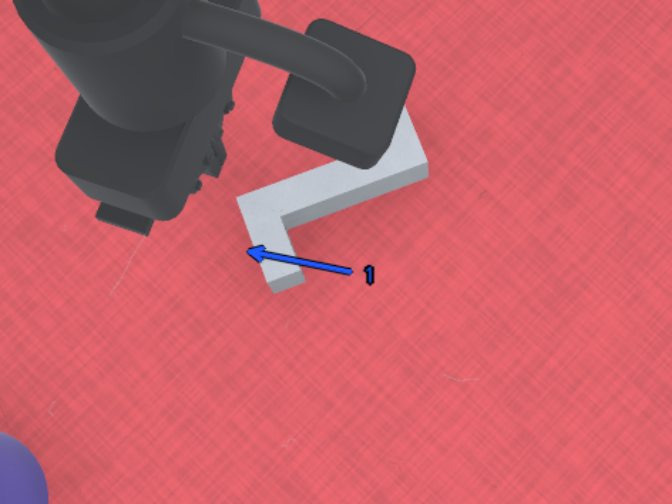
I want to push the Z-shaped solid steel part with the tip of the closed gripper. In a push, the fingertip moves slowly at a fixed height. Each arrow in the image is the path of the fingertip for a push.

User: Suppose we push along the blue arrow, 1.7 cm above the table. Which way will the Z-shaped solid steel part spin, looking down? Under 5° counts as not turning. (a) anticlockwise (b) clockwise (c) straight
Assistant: b
